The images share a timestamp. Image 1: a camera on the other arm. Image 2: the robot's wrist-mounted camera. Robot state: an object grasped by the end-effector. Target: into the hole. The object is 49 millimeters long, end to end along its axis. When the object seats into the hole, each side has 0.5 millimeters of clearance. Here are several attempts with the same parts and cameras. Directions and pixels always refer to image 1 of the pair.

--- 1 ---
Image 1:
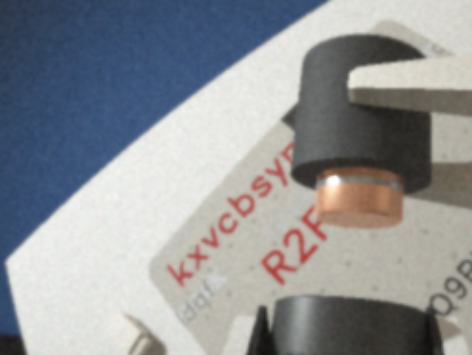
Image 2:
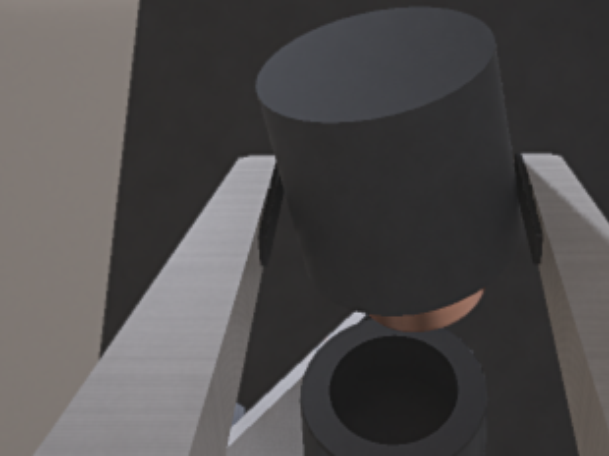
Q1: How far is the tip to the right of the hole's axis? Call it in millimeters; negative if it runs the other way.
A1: 0.3

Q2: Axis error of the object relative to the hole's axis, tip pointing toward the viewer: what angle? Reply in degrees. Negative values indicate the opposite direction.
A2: -10

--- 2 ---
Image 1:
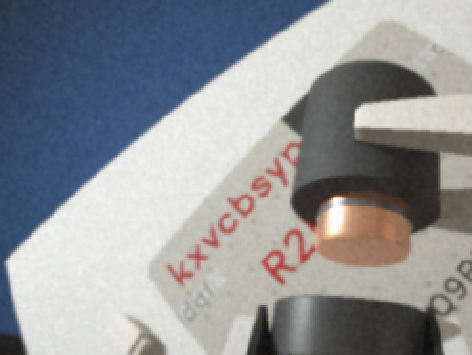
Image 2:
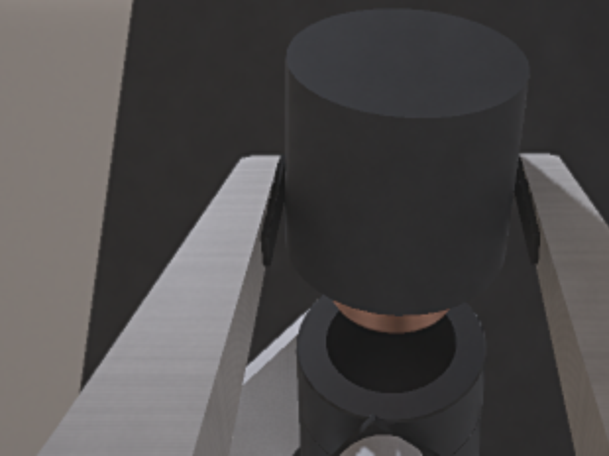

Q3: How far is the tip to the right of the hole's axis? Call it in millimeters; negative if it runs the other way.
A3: 2.0

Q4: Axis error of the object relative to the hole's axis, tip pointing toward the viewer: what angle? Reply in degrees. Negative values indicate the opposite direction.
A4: 2
